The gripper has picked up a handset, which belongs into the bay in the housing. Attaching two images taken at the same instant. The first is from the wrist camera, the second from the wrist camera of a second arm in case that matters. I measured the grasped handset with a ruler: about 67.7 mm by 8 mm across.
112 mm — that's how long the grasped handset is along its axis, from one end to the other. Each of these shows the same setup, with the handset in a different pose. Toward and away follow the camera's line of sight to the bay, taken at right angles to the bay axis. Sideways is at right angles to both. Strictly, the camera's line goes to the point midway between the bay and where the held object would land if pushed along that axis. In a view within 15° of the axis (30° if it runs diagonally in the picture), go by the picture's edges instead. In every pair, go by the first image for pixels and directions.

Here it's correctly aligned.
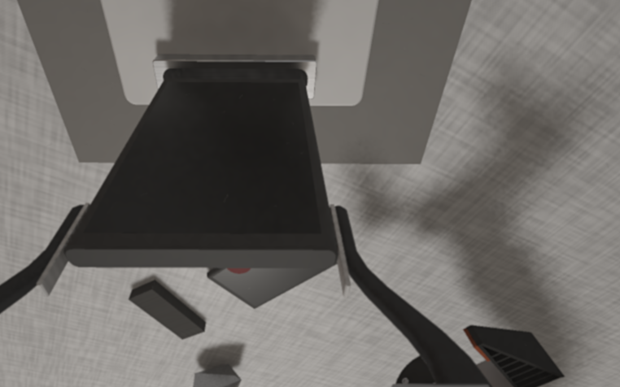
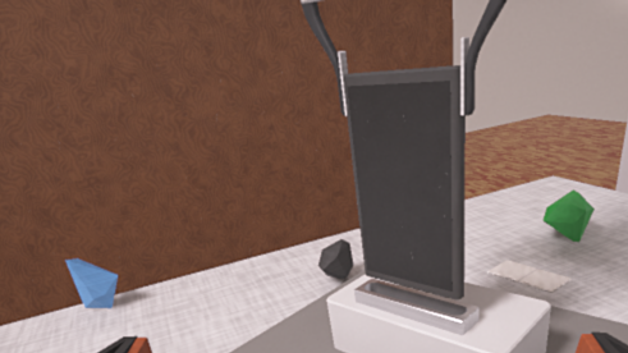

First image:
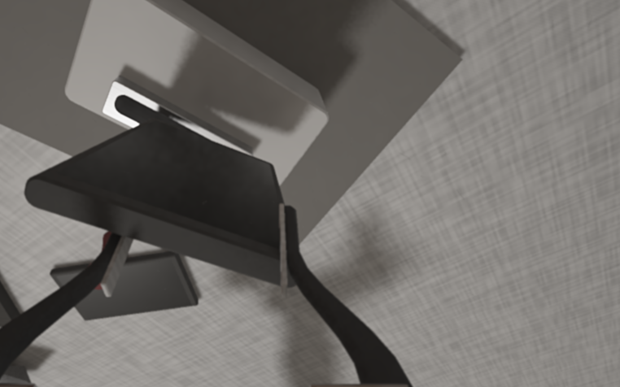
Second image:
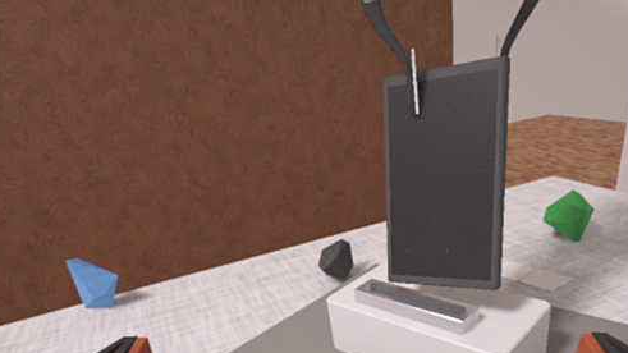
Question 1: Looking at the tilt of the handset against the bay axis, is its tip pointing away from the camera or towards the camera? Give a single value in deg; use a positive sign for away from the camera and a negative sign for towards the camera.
16
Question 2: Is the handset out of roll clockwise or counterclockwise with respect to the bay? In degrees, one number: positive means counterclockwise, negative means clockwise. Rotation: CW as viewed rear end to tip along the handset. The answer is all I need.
9
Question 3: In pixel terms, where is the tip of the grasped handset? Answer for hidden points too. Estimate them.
[212, 148]

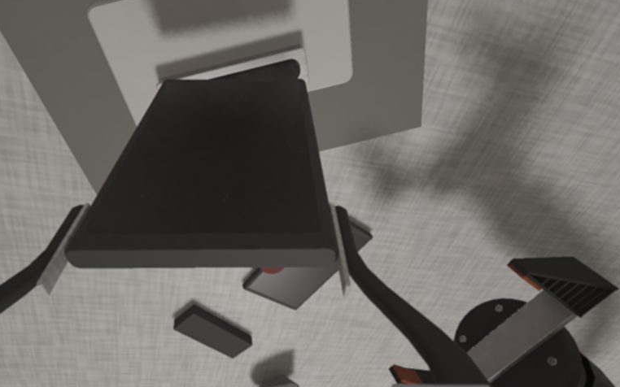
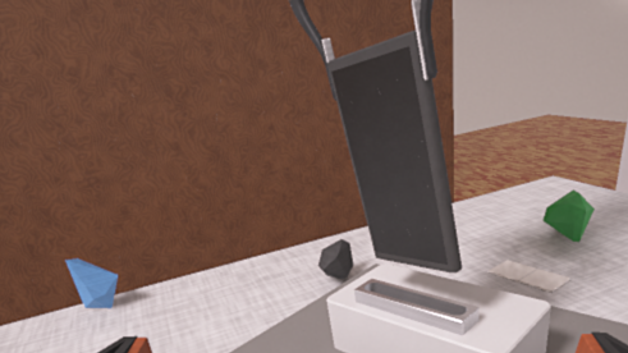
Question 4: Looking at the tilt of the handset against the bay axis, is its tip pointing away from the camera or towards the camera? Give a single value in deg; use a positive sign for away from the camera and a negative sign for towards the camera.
-3
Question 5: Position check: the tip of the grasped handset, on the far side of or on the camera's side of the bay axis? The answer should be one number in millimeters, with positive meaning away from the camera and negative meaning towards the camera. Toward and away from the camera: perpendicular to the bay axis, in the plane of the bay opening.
-4.9
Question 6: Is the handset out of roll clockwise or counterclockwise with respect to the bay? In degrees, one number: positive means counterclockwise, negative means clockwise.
-11
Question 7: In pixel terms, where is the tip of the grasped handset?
[234, 86]

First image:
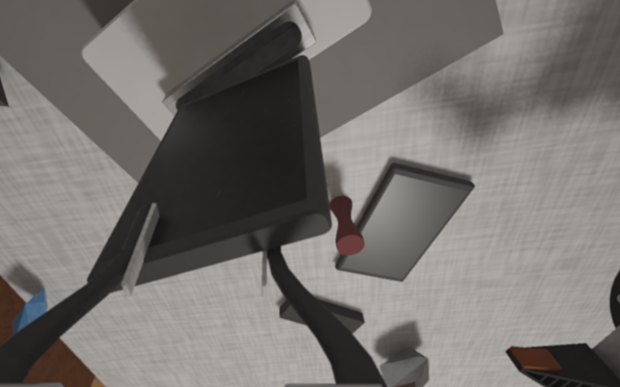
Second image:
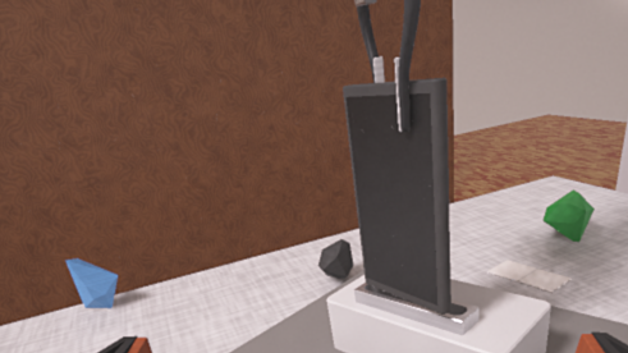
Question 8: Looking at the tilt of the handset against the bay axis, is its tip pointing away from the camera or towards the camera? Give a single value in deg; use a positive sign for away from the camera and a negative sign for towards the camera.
0
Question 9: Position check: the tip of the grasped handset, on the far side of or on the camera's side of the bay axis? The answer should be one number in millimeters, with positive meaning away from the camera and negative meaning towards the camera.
4.8
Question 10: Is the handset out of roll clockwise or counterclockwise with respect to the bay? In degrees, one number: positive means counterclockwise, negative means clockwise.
-11
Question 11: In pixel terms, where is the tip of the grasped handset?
[241, 88]
